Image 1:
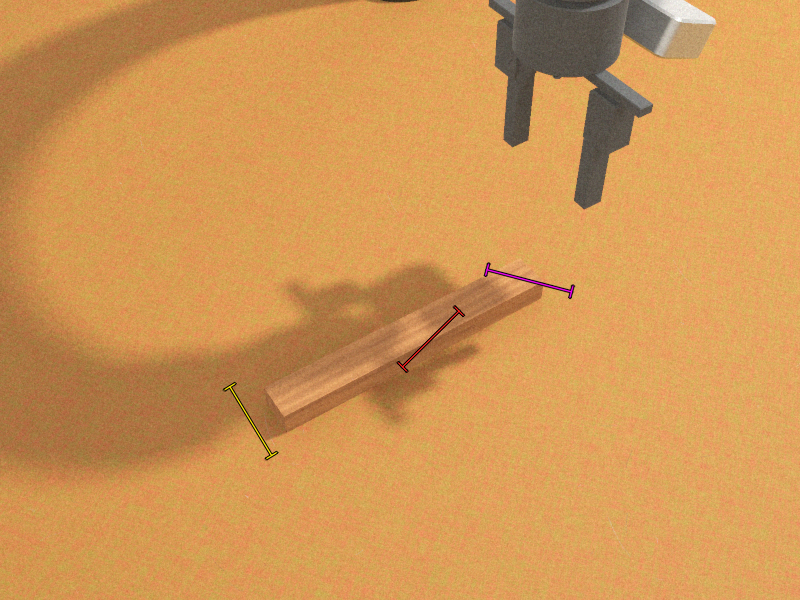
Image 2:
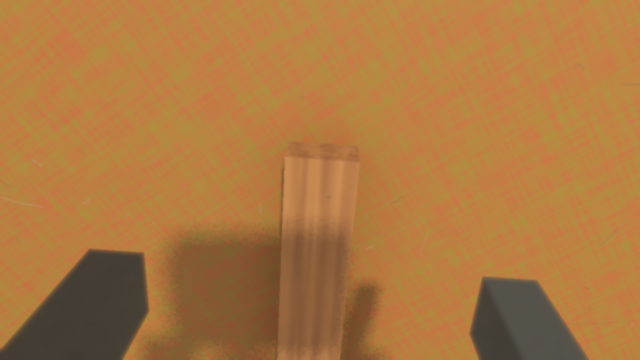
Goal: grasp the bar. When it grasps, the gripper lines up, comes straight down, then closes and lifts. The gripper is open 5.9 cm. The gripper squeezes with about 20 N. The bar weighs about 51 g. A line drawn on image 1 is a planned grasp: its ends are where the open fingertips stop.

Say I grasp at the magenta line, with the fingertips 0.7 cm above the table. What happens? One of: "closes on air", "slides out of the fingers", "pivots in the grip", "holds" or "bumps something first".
slides out of the fingers
